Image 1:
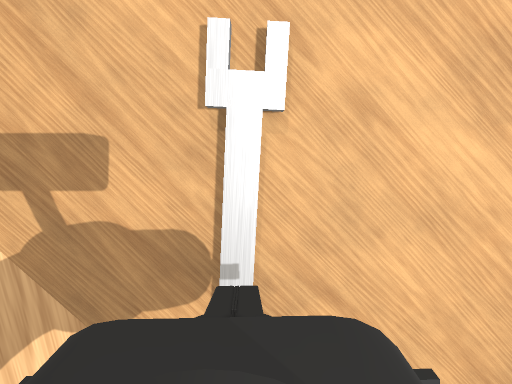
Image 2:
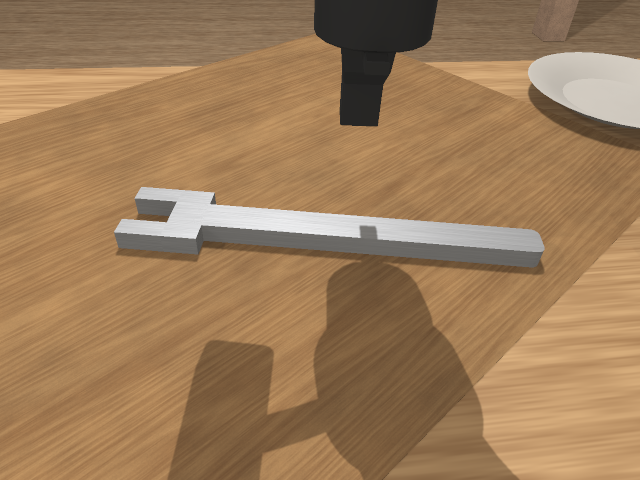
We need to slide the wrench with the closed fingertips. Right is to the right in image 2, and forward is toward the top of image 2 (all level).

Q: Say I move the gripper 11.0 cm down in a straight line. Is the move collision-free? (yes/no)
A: no
